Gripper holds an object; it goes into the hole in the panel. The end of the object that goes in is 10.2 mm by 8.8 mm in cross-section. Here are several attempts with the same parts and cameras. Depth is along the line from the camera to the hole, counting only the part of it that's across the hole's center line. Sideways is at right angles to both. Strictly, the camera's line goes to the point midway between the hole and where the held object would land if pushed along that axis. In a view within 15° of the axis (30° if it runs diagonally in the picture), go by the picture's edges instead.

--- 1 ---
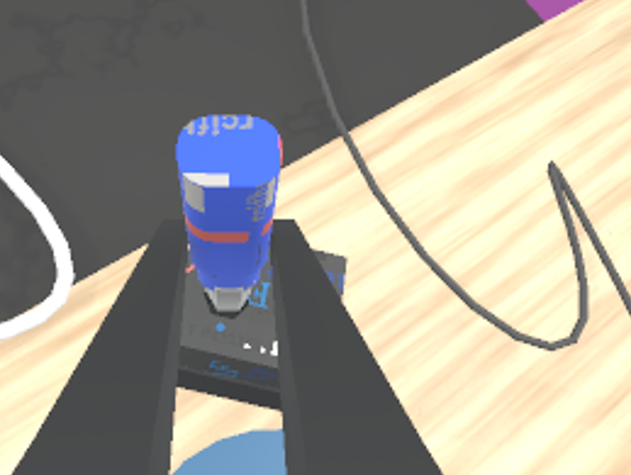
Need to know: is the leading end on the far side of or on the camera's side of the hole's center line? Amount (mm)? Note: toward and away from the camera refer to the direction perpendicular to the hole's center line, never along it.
0 mm
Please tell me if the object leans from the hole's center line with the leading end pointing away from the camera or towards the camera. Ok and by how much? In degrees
9.3 degrees away

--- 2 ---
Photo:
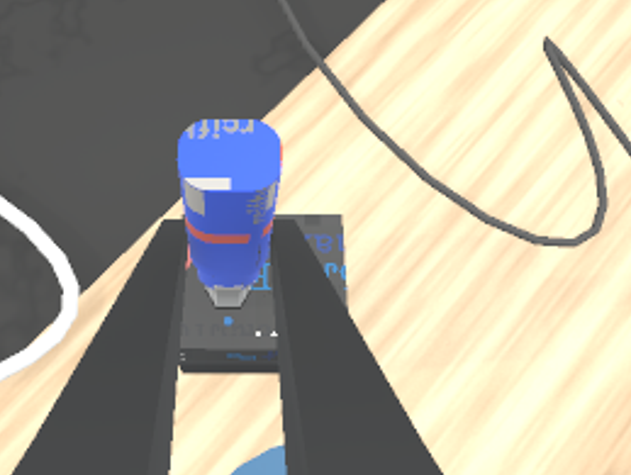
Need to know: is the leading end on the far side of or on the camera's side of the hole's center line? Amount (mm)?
0 mm
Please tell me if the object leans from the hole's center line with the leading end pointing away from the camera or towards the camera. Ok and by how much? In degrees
0.0 degrees

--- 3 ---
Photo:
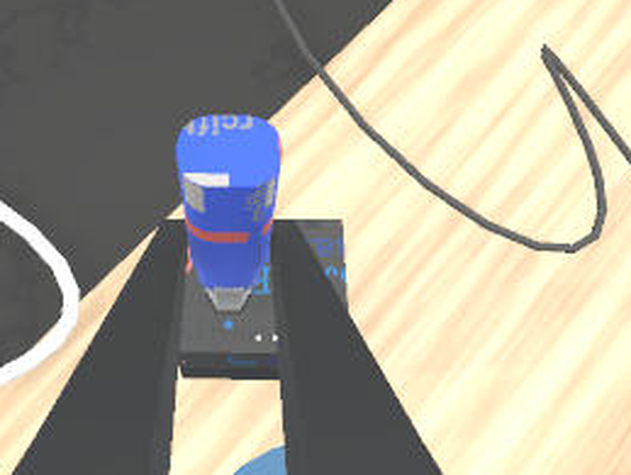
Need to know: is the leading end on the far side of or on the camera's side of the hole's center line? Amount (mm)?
0 mm
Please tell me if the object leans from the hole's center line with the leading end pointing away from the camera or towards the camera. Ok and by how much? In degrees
0.0 degrees

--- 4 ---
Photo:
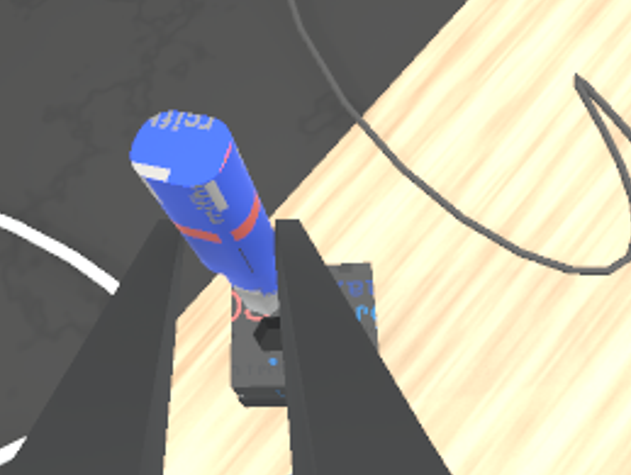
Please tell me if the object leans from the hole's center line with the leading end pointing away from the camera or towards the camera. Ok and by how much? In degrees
2.3 degrees towards
